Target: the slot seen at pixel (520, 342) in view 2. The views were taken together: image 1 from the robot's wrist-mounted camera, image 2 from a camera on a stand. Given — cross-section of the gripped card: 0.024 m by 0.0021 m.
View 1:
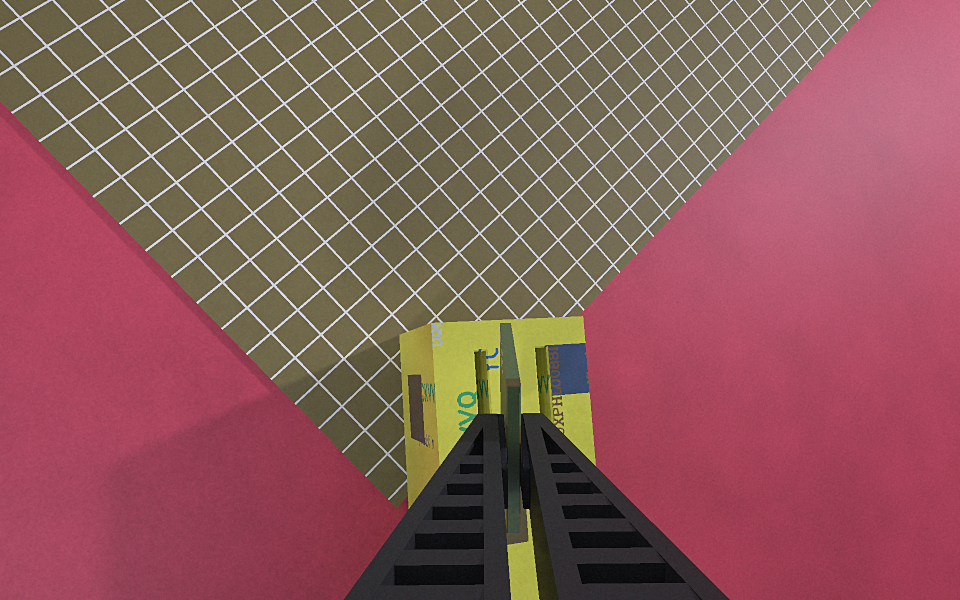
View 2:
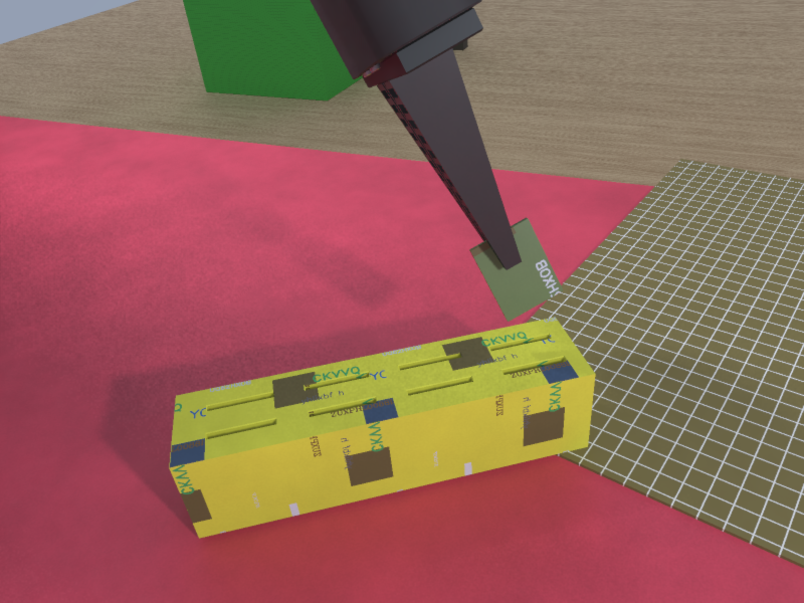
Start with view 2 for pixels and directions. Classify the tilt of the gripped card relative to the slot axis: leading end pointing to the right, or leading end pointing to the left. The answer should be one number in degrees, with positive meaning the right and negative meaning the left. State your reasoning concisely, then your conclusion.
Leading end at (535, 305)
10 mm back along its center line: (523, 283)
If it were straight, that would be at (535, 283)
The difference has a component of 11.9 px to the left
At about 2.72 px/mm, that's 11.9 / 2.72 = 4.4 mm
Its back end leans asin(4.4 / 10) = 26° that way, so its leading end points to the right
Final answer: 26
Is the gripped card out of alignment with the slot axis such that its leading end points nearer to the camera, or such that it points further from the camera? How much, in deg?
Nearer, 10°
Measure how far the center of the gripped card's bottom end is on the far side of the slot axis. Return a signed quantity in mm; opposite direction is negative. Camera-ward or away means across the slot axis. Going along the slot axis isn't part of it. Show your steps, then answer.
View 2: leading end at (535, 305), slot at (520, 342)
View 1: leading end at (505, 381), slot at (484, 407)
Let g be the gap along the axis, d the offset away from view 2's camera, and s the offset to the right in view 2
s ≈ 5.3 mm
In view 2 it looks 13.9 mm out along the axis: 0.78 g + 0.63 d - 0.01 s = 13.9
In view 1 it looks 3.5 mm out along the axis: 0.31 g - 0.94 d + 0.16 s = 3.5
Solving: g = 15.9 mm, d = 2.4 mm
Final answer: 2.4
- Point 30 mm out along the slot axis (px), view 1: (537, 414)
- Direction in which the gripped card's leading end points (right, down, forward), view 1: [0.00, -0.25, 0.97]
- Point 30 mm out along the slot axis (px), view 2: (521, 278)
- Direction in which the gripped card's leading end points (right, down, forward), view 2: [0.48, 0.82, 0.30]
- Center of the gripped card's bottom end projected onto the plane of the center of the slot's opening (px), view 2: (533, 338)
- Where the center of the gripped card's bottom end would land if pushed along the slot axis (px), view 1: (480, 380)
